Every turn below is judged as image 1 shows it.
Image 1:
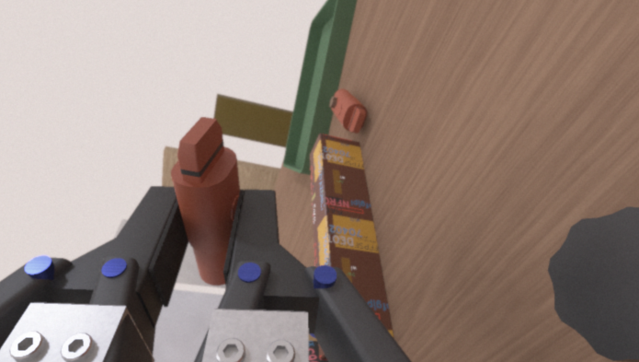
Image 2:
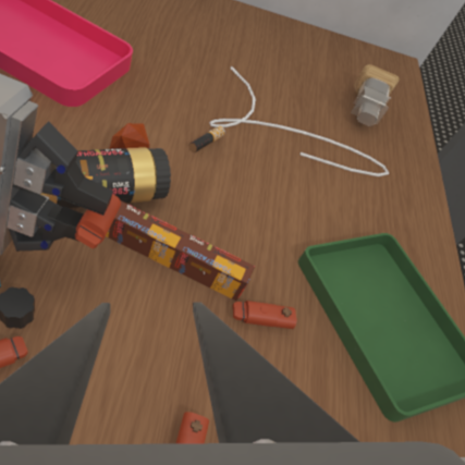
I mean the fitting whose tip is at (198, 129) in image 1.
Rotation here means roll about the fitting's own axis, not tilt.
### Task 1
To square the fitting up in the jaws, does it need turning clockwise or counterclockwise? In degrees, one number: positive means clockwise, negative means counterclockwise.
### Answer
-13
